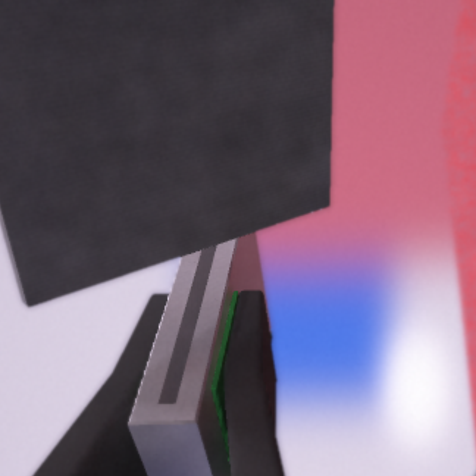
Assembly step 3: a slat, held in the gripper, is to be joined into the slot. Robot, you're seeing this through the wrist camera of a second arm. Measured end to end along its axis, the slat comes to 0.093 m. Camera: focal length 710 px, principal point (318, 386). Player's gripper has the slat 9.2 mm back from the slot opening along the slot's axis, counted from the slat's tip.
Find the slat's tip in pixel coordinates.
(194, 249)
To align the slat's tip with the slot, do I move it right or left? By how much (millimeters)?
Left, 0.7 mm
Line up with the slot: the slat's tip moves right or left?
Left
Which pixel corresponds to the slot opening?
(199, 285)
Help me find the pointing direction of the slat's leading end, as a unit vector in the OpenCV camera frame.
[-0.01, 0.79, 0.61]
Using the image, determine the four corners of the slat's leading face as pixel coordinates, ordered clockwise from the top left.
(23, 302), (321, 203), (329, 207), (29, 308)
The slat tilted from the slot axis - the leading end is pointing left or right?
Left
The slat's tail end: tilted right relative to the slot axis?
Yes
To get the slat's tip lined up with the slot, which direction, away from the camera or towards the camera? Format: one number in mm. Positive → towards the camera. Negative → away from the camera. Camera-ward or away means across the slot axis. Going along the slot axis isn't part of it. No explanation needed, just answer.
-2.6
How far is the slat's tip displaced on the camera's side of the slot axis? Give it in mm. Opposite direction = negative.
2.6
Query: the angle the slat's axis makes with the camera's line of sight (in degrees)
63.8°
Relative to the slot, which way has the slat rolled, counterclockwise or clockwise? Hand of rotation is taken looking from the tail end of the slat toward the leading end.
Clockwise
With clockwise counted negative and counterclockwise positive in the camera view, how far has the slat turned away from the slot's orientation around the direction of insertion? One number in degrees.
-47.0°
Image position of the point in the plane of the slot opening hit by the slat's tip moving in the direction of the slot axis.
(205, 292)
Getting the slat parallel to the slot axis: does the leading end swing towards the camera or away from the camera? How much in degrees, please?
Away, 6.1°
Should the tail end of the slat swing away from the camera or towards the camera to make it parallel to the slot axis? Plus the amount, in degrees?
Towards, 6.1°
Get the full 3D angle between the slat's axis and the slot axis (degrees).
9.0°
